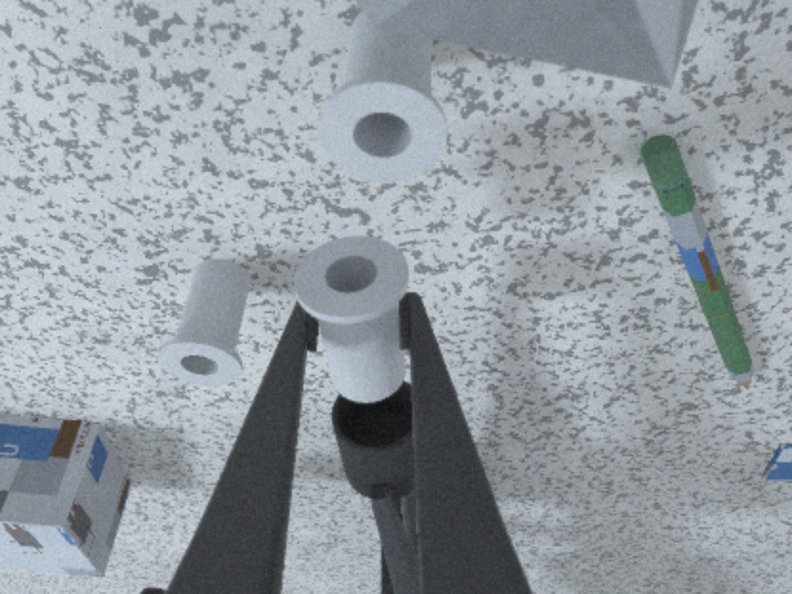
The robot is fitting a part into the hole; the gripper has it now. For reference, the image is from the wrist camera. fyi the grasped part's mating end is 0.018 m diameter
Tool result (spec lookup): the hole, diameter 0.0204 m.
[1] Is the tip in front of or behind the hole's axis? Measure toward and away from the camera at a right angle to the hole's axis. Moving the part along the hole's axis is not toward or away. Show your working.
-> Tip at (368, 371), hole at (376, 410)
Gap along the axis ≈ 12.2 mm
Pushed straight in, it lands at (374, 401)
Its miss has a component of 9.4 px away from the viewer
Scale that way ≈ 3.34 px/mm
Offset = 9.4 / 3.34 = 2.8 mm
=> Behind
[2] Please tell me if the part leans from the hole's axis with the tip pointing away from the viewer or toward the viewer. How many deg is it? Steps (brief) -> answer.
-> If it were straight, the part would be seen about 38° from end-on
It's seen about 39° from end-on
Its rear end leans 39 - 38 = 1° away from the viewer, so its tip points toward the viewer
=> 1° toward
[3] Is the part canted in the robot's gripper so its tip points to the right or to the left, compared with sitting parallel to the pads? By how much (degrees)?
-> 5° right
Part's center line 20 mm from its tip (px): (358, 314)
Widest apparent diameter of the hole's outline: 81 px
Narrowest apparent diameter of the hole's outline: 68 px
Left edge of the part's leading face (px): (331, 378)
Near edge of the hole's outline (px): (383, 445)
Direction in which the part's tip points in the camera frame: [0.11, 0.76, 0.64]
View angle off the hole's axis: 35°
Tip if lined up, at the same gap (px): (370, 380)
